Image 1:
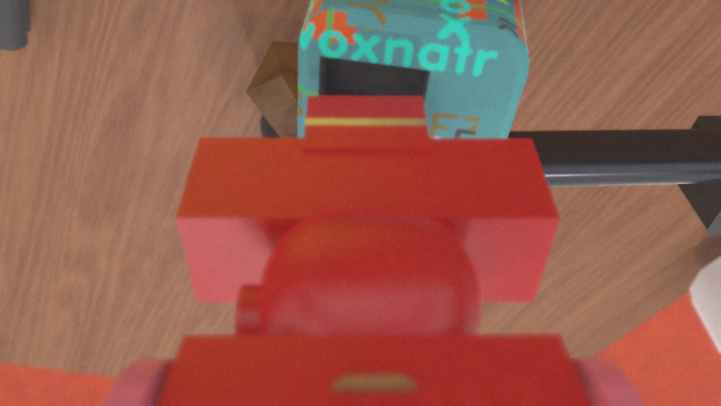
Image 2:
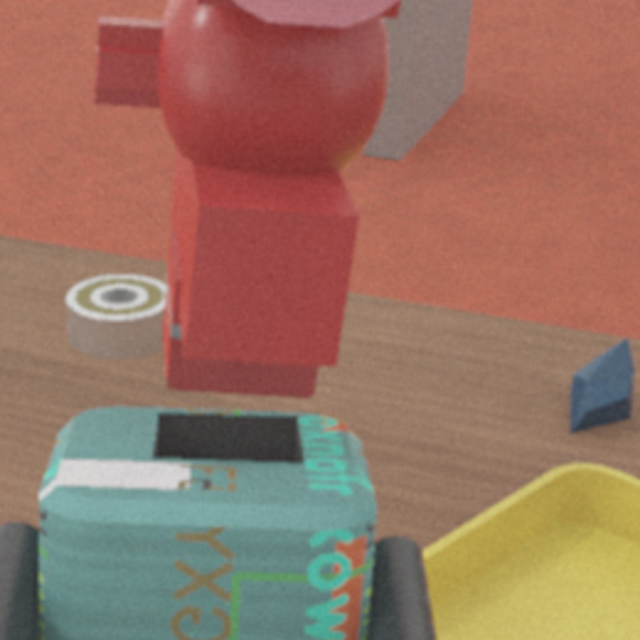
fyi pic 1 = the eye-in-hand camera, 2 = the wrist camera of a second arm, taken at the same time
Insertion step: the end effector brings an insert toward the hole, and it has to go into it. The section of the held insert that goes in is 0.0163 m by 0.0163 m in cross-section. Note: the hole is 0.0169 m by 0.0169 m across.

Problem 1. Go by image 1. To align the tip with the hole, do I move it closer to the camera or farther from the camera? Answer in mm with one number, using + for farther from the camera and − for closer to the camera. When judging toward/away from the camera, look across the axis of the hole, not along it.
0
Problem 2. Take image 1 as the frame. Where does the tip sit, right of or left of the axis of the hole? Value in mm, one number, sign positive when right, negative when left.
0
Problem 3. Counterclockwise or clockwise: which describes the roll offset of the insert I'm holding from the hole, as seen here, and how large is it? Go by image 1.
Counterclockwise, 4°.
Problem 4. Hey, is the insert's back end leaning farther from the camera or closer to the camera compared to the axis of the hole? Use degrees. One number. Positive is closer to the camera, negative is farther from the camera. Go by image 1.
4
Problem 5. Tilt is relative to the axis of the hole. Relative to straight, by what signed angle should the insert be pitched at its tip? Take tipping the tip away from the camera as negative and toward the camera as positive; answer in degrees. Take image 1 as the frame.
+4°
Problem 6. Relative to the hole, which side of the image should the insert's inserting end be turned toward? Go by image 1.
Right
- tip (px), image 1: [364, 139]
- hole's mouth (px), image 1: [369, 108]
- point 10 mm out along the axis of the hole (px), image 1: [363, 148]
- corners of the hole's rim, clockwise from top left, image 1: [319, 56], [430, 70], [414, 154], [316, 141]
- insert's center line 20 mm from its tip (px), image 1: [366, 233]
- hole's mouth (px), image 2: [227, 436]
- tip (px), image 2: [234, 366]
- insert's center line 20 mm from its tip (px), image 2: [254, 194]
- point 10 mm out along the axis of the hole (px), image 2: [231, 353]
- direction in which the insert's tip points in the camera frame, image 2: [-0.06, 0.87, 0.49]
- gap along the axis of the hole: 8 mm
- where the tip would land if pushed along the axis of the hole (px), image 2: [231, 436]
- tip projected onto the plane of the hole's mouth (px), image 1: [369, 105]
